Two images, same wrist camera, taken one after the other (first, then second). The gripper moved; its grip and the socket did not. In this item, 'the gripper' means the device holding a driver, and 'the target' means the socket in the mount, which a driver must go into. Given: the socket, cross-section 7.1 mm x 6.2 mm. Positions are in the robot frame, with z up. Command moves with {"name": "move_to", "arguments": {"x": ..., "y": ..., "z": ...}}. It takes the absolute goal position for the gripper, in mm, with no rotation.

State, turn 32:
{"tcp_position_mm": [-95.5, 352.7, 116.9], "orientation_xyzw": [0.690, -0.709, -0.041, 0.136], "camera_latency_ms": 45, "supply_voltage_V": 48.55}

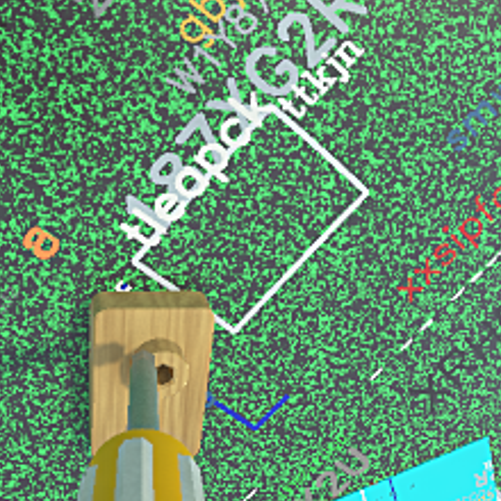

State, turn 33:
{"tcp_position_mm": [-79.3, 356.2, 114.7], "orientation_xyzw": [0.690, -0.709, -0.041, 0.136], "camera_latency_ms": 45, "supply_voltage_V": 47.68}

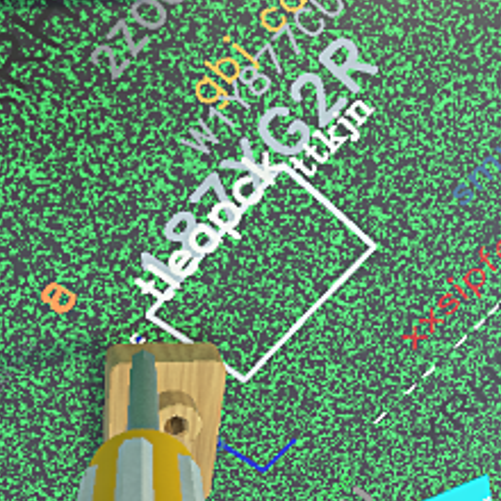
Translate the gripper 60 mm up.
{"name": "move_to", "arguments": {"x": -79.3, "y": 356.2, "z": 174.7}}
